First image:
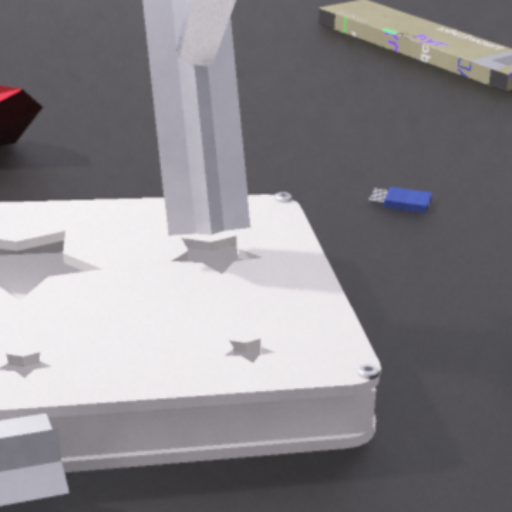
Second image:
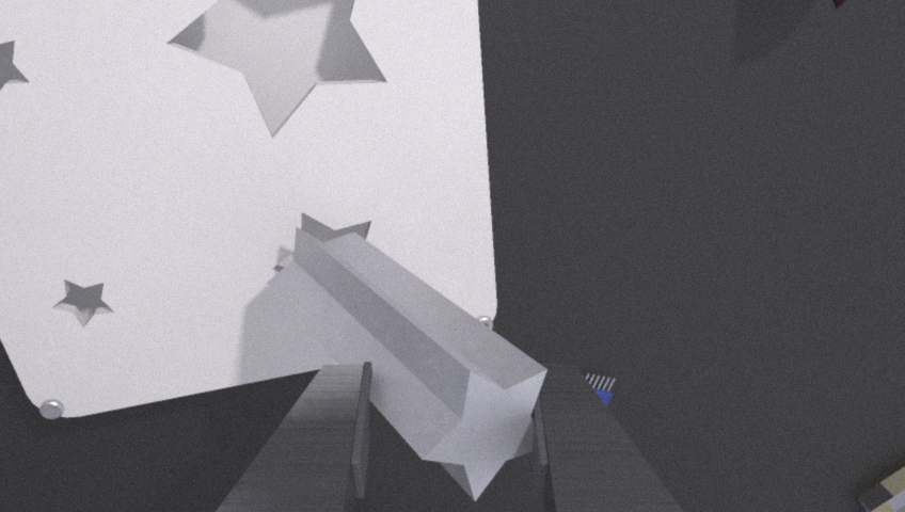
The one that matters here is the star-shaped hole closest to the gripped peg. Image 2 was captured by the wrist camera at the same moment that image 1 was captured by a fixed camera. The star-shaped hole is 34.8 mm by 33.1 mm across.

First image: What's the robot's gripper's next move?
Tilt the gripped peg's back end 7° to the right and 18° nearer to the camera, pivoting on its tip. Turn it 5° anticlockwise, as seen from its back end. Move the gripped peg 2.2 mm to the right and 4.3 mm further from the camera. Then slide it straight in.
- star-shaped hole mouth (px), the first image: (214, 252)
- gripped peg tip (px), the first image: (209, 230)
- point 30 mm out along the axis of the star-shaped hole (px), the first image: (216, 178)
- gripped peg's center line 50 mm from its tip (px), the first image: (195, 93)
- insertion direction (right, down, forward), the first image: [-0.09, 0.89, 0.45]
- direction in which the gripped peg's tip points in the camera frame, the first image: [0.07, 0.98, 0.18]
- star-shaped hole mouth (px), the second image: (329, 259)
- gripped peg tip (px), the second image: (317, 270)
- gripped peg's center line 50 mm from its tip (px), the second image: (391, 337)
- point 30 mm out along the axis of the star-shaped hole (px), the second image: (337, 308)
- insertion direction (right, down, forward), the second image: [-0.21, -0.46, 0.86]
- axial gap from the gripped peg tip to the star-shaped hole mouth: 11.1 mm
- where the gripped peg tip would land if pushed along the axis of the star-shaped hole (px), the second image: (316, 253)
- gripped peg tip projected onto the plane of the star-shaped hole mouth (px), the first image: (208, 257)
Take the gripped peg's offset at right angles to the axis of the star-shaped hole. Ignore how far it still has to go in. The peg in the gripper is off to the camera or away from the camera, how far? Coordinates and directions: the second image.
To the camera, 2.6 mm.
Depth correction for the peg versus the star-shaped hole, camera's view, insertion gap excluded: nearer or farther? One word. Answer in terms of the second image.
farther
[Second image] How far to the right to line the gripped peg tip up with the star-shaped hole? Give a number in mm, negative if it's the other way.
4.0
